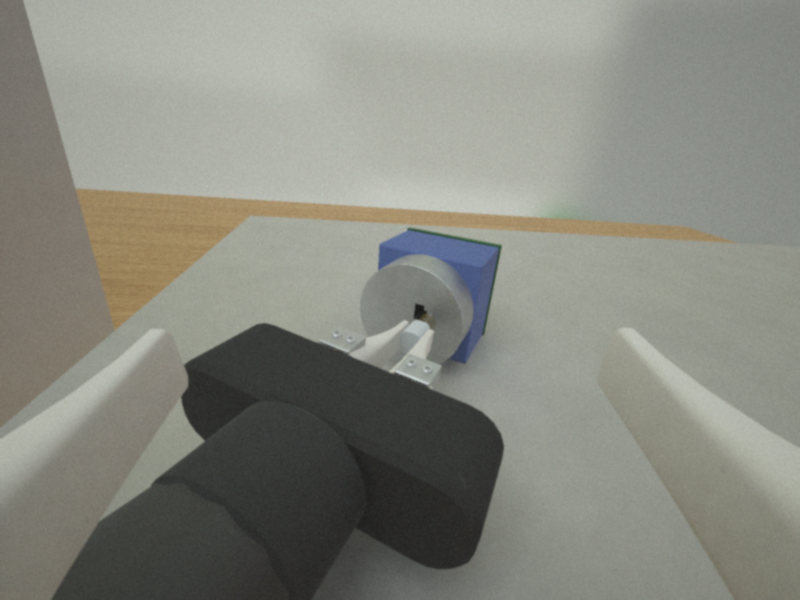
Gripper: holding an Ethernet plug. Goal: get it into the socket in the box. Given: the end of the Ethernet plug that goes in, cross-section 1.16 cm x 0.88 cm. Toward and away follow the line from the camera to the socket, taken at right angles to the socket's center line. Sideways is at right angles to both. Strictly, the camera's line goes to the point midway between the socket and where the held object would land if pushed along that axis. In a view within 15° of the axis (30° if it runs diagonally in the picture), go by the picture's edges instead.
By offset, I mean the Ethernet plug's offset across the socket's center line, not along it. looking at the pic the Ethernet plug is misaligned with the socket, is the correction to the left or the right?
to the left
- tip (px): [429, 322]
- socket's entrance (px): [418, 312]
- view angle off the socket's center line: 32°
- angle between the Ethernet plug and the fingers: 0°
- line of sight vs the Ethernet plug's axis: 32°
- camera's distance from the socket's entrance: 26.0 cm
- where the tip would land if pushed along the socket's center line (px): [432, 318]
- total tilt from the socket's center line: 0°
